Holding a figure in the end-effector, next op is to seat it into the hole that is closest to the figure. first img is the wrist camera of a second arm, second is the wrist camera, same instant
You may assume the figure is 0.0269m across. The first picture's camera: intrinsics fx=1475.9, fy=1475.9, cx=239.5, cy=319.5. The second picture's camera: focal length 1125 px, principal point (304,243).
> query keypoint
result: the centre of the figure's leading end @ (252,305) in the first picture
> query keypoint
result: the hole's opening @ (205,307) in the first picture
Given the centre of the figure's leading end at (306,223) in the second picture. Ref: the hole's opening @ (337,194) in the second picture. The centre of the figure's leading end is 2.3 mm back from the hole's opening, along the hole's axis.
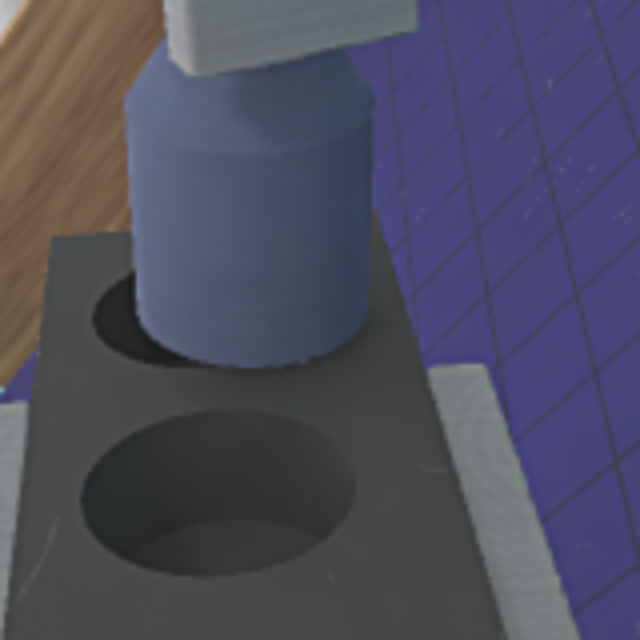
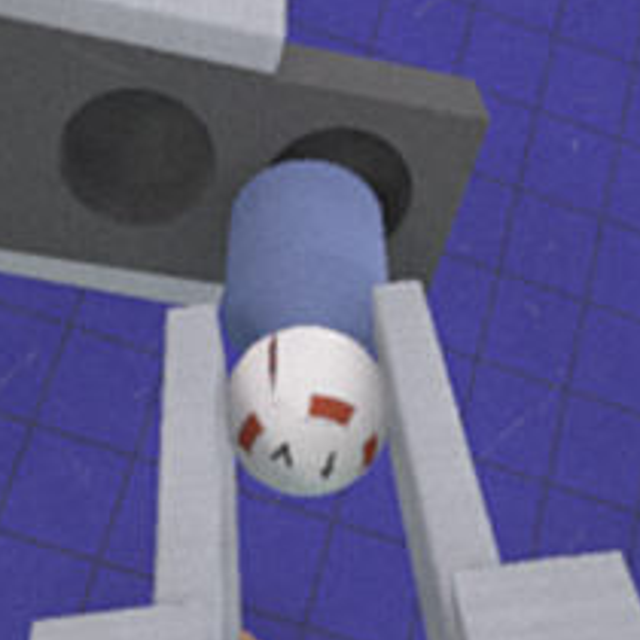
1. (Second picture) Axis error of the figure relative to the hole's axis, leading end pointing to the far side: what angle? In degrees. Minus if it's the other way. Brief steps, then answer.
If it were straight, the figure would be seen about 33° from end-on
It's seen about 35° from end-on
Its tail end leans 35 - 33 = 2° to the far side, so its leading end points to the near side
=> -2
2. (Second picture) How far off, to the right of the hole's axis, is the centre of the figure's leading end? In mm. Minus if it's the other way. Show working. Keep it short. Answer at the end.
Leading end at (306,223), hole at (337,194)
Gap along the axis ≈ 2.3 mm
Pushed straight in, it lands at (305,216)
Its miss has a component of 34.2 px left
Scale that way ≈ 5.54 px/mm
Offset = 34.2 / 5.54 = 6.2 mm
=> -6.2
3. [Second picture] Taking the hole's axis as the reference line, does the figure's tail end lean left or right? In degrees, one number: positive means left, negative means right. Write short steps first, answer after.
Leading end at (306,223)
50 mm back along its center line: (306,421)
If it were straight, that would be at (325,411)
The difference has a component of 19.7 px left
At about 6.98 px/mm, that's 19.7 / 6.98 = 2.8 mm
Its tail end leans asin(2.8 / 50) = 3° that way, so its leading end points right
=> 3
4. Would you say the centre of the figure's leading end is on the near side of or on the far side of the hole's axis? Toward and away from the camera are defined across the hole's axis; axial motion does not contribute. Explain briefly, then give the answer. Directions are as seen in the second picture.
The second picture: leading end at (306,223), hole at (337,194)
The first picture: leading end at (252,305), hole at (205,307)
Let g be the gap along the axis, d the offset away from the second picture's camera, and s the offset to the right in the second picture
s ≈ -6.2 mm
In the second picture it looks 4.2 mm out along the axis: 0.52 g + 0.85 d + 0.02 s = 4.2
In the first picture it looks -0.3 mm out along the axis: 0.87 g + 0.16 d + 0.47 s = -0.3
Solving: g = 2.3 mm, d = 3.7 mm
=> far side
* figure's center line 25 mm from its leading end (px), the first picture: (250,109)
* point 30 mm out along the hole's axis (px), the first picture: (184,72)
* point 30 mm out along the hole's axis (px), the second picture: (352,293)
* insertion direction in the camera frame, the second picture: [-0.05, -0.55, 0.83]
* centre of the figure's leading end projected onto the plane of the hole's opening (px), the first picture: (254,322)
